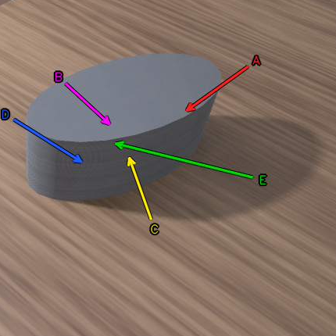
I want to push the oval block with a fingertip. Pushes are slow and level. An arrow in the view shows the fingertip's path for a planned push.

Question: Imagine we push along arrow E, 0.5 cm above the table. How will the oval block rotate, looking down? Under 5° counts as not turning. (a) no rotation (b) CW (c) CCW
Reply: c
